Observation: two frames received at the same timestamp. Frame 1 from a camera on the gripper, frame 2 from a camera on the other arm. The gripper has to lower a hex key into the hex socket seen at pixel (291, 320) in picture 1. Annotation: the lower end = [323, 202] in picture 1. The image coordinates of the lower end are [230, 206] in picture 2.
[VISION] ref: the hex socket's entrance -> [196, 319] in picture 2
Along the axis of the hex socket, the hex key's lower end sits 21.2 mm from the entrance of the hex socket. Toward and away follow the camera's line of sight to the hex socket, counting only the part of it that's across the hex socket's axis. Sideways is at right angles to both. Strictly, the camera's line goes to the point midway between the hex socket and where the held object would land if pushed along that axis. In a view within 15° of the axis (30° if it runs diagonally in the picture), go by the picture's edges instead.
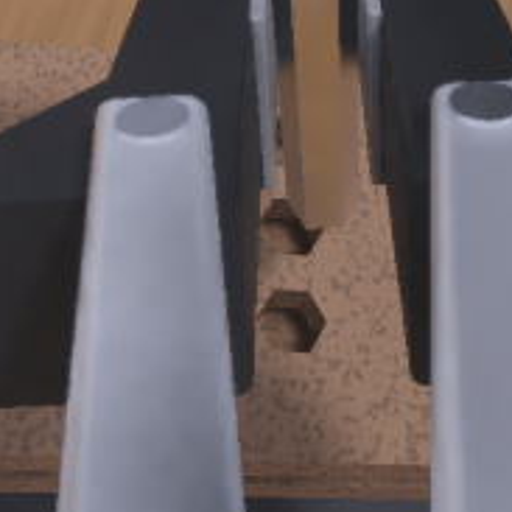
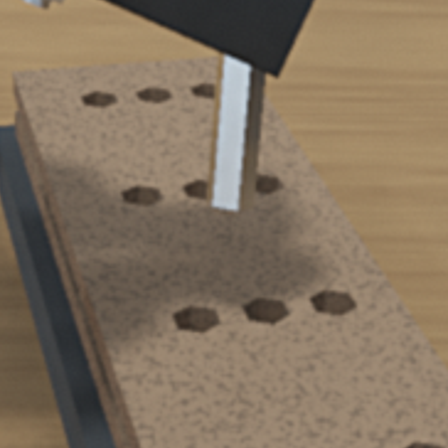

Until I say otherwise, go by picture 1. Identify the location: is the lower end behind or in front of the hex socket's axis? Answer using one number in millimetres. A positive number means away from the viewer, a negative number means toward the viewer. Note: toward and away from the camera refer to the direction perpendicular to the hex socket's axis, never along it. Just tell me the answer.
4.6
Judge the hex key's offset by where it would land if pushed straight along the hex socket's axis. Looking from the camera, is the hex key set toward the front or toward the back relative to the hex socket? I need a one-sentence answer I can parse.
It is set toward the back.
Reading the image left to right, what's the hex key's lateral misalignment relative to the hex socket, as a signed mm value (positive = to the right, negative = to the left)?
-2.5 mm
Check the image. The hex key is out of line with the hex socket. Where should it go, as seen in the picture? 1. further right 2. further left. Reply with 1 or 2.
1
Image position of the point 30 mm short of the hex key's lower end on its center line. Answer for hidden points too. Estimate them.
[315, 24]
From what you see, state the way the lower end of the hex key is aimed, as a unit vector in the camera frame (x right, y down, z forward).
[0.02, 0.70, 0.71]
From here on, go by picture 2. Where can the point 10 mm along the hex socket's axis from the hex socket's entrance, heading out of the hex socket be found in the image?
[197, 269]
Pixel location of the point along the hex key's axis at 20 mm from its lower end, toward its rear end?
[240, 84]
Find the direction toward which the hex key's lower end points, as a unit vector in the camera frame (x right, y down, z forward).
[-0.09, 0.95, 0.30]
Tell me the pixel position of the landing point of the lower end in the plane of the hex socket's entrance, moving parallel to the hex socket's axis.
[226, 314]
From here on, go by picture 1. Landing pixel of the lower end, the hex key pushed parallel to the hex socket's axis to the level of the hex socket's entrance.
[288, 279]
